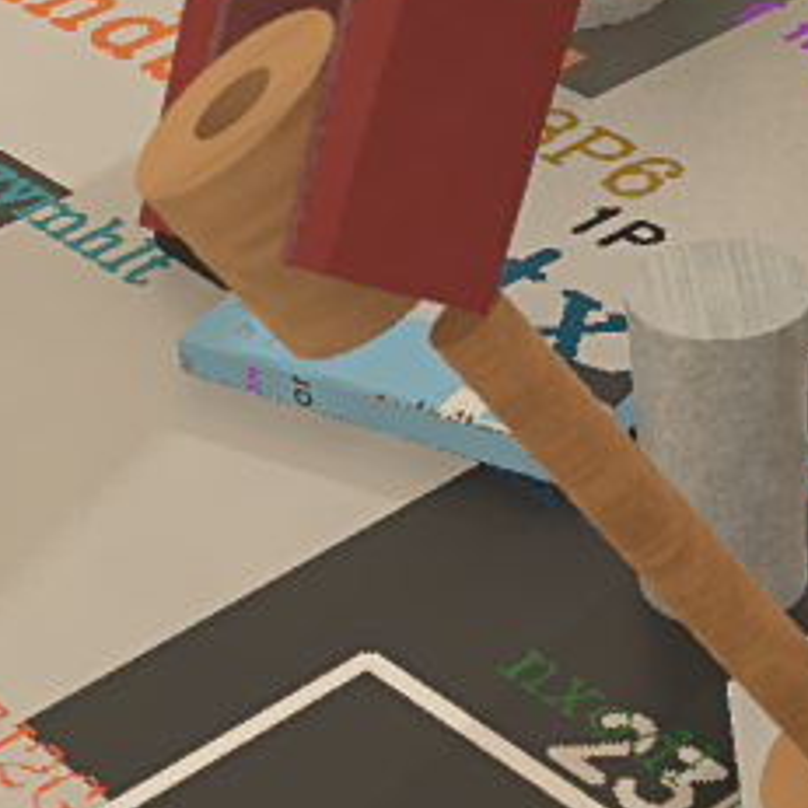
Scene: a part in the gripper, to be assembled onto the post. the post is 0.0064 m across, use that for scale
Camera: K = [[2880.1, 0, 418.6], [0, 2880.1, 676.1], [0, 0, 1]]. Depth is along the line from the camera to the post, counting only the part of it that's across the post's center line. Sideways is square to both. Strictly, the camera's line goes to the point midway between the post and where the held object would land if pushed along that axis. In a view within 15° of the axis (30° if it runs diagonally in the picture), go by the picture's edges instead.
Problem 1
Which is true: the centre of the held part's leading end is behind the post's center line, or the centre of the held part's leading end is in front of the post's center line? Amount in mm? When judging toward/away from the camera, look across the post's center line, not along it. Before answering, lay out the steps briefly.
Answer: Leading end at (382, 269), post at (463, 315)
Gap along the axis ≈ 6.4 mm
Pushed straight on, it lands at (437, 329)
Its miss has a component of 6.9 px away from the viewer
Scale that way ≈ 5.98 px/mm
Offset = 6.9 / 5.98 = 1.2 mm
Final answer: behind, 1.2 mm
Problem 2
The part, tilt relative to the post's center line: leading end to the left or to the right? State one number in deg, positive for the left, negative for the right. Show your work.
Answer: Leading end at (382, 269)
10 mm back along its center line: (293, 170)
If it were straight, that would be at (293, 170)
The difference has a component of 0.2 px to the left
At about 14.54 px/mm, that's 0.2 / 14.54 = 0.0 mm
Its tail end leans asin(0.0 / 10) = 0° that way
Final answer: 0
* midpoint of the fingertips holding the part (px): (304, 269)
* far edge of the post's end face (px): (451, 301)
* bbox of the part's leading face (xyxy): [286, 177, 481, 362]
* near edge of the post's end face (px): (477, 329)
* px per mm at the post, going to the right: 14.1
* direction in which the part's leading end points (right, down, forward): [0.61, 0.61, 0.50]
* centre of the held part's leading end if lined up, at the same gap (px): (409, 254)
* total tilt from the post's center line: 0°
